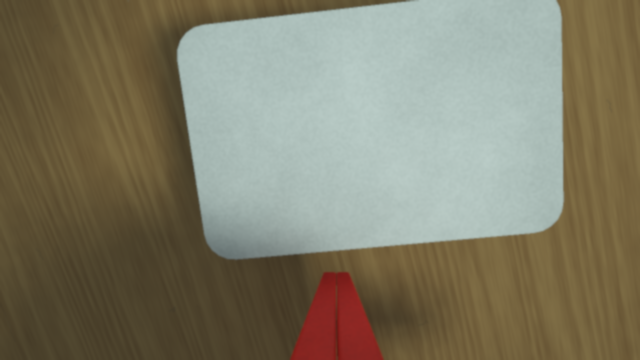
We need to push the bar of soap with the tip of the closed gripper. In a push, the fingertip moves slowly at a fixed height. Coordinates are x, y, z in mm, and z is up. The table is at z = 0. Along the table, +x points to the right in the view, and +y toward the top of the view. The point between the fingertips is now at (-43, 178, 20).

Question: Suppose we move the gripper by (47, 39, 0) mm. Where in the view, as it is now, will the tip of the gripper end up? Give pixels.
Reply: (523, 149)

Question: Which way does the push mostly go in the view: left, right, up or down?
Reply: right

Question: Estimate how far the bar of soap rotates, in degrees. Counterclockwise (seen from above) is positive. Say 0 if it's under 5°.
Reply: 24
